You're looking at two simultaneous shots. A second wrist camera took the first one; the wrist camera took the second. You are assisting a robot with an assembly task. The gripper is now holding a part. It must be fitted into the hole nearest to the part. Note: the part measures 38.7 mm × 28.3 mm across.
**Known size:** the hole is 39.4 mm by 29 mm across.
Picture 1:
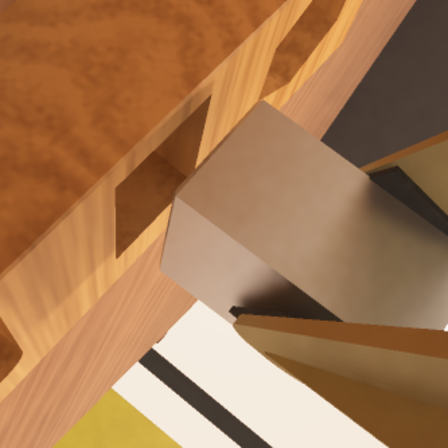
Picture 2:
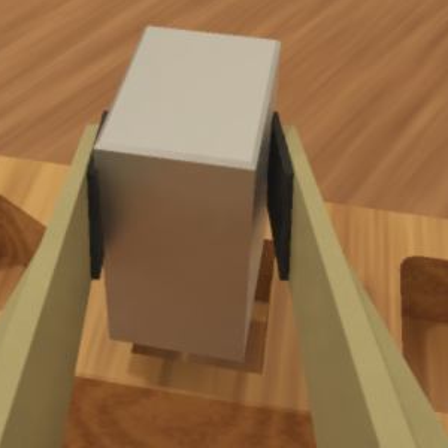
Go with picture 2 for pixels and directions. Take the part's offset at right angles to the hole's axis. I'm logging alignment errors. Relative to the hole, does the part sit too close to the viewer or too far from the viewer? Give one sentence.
It sits too close to the viewer.
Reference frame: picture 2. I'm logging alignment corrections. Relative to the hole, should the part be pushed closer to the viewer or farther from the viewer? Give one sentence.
It should be pushed farther from the viewer.
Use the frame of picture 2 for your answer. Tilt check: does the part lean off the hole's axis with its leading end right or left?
Right
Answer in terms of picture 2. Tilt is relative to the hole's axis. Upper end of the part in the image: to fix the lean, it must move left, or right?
right
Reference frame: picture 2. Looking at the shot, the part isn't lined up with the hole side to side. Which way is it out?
Left
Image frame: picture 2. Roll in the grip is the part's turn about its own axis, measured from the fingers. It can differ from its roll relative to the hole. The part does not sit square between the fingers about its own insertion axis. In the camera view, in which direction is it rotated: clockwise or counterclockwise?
Clockwise
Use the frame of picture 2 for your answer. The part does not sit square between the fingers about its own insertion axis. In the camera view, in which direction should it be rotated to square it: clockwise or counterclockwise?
Counterclockwise
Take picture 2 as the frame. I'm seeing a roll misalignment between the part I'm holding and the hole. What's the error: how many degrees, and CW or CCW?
2° CW
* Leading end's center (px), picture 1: (203, 189)
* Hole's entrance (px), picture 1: (159, 184)
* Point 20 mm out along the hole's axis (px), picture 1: (229, 239)
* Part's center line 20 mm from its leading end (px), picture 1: (277, 244)
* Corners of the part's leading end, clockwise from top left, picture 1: (256, 102), (225, 188), (159, 263), (174, 191)
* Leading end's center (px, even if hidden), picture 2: (193, 281)
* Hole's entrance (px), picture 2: (208, 293)
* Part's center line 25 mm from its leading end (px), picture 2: (193, 202)
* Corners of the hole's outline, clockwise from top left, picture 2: (163, 223), (277, 240), (261, 374), (130, 352)
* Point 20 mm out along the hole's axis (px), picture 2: (213, 234)
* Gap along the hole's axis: 9.2 mm
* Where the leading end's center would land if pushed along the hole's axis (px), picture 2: (191, 307)
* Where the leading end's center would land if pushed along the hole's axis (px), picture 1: (171, 163)
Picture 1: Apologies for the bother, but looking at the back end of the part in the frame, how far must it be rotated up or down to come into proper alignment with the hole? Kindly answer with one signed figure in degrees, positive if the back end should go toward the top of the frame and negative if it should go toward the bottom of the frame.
-2°
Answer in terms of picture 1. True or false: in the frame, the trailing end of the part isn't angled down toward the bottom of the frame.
True
